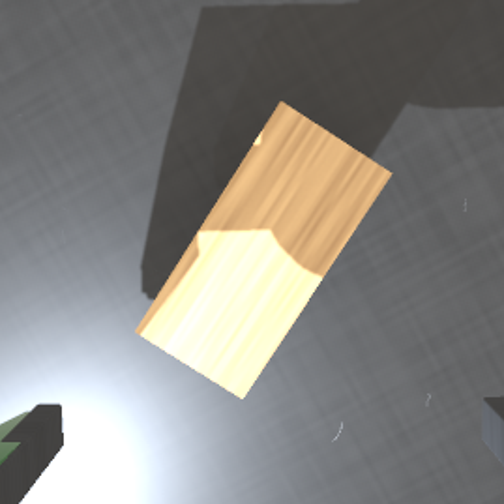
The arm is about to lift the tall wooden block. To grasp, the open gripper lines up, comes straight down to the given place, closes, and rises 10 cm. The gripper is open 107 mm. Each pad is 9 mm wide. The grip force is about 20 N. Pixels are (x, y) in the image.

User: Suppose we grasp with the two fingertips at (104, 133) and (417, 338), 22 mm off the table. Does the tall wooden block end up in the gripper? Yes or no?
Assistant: Yes
